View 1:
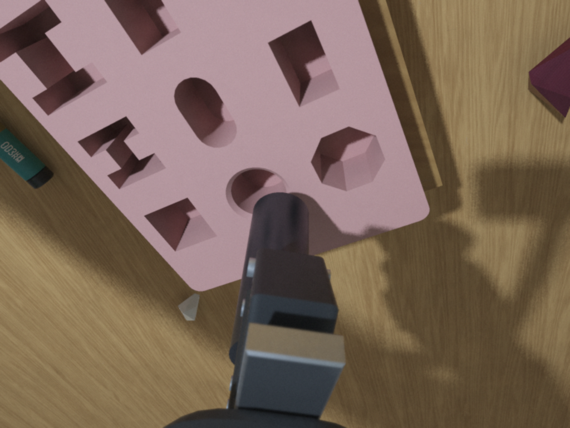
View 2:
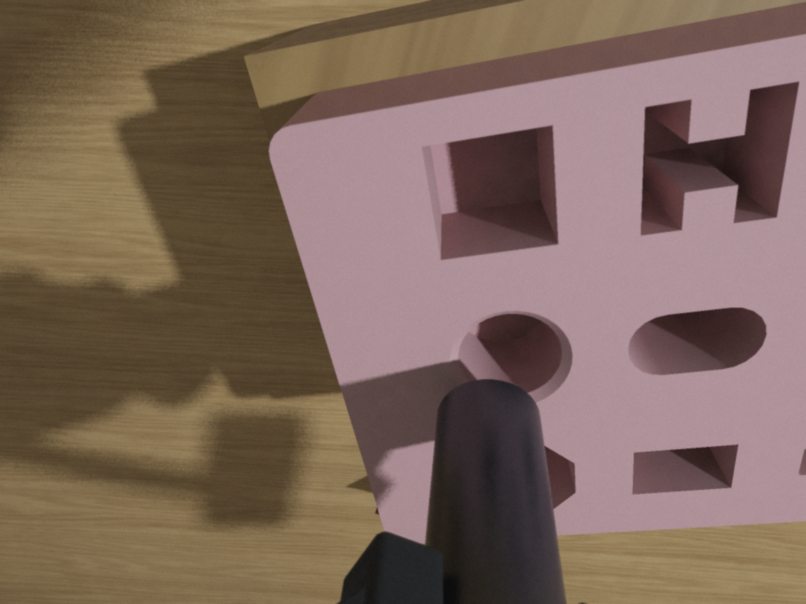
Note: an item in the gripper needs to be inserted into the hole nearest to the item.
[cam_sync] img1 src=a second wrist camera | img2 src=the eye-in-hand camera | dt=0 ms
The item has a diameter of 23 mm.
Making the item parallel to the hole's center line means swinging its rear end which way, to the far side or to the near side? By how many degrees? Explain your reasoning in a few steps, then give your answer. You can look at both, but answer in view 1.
Tip at (280, 214)
10 mm back along its center line: (279, 231)
If it were straight, that would be at (279, 230)
The difference has a component of 1.0 px to the far side
At about 1.97 px/mm, that's 1.0 / 1.97 = 0.5 mm
Its rear end leans asin(0.5 / 10) = 3° that way, so its tip points to the near side
Final answer: near side, 3 degrees
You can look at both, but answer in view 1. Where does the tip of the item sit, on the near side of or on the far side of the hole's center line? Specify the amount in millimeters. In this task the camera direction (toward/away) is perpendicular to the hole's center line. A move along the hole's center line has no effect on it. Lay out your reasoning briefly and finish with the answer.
View 1: tip at (280, 214), hole at (258, 195)
View 2: tip at (488, 419), hole at (510, 362)
Let g be the gap along the axis, d the offset away from view 1's camera, and s the offset to the right in view 1
s ≈ 10.4 mm
In view 1 it looks 6.0 mm out along the axis: 0.58 g + 0.81 d - 0.04 s = 6.0
In view 2 it looks 12.1 mm out along the axis: 0.61 g - 0.47 d + 0.64 s = 12.1
Solving: g = 9.7 mm, d = 1.0 mm
Final answer: far side, 1.0 mm
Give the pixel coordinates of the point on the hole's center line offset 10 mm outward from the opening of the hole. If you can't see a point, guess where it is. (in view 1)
(255, 209)
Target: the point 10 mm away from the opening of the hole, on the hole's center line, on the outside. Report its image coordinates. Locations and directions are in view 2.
(514, 390)
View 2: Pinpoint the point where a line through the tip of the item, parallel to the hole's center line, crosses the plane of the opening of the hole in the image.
(485, 391)
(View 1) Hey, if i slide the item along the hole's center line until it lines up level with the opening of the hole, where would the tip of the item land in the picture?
(282, 200)
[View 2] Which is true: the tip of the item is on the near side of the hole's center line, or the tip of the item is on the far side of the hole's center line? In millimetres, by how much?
far side, 8.0 mm
